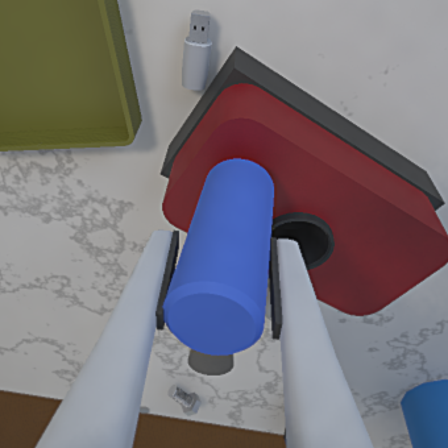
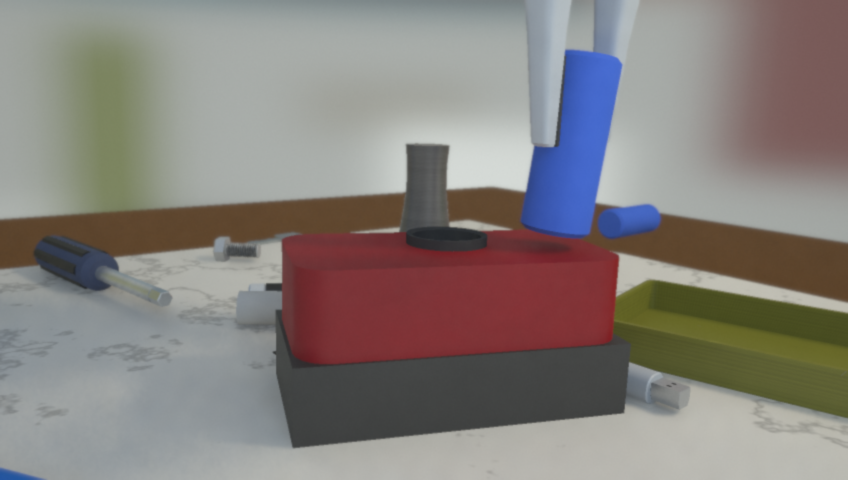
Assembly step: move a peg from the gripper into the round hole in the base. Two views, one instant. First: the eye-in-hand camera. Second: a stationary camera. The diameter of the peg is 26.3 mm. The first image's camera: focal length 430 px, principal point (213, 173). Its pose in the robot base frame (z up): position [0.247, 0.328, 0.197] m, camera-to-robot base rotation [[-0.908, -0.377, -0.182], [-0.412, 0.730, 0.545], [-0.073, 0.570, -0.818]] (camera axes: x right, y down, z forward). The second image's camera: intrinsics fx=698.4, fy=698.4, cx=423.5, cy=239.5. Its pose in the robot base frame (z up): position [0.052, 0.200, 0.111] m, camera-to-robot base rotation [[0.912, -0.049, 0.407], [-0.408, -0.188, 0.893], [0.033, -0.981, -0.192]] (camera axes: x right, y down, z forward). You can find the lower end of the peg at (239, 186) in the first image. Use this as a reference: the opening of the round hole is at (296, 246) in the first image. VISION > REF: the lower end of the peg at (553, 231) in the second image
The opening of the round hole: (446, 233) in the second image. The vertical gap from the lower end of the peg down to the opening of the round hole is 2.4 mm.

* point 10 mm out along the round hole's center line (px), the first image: (298, 263)
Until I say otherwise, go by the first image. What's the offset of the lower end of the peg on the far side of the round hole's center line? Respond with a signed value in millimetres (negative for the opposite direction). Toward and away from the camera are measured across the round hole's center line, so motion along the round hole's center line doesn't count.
-35
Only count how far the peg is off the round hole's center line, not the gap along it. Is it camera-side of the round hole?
Yes.
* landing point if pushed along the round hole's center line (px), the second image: (553, 238)
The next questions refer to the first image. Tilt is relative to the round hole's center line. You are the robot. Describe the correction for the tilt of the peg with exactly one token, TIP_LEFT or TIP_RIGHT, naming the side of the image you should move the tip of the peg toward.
TIP_LEFT
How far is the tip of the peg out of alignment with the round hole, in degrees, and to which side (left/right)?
4 degrees, right
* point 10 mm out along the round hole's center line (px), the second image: (447, 207)
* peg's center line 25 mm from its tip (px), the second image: (566, 166)
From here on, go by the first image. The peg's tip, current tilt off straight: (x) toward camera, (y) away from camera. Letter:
y
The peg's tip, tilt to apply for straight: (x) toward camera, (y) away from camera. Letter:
x
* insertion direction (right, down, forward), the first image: [0.07, -0.57, 0.82]
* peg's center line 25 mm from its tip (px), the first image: (231, 226)
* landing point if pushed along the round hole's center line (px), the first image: (239, 183)
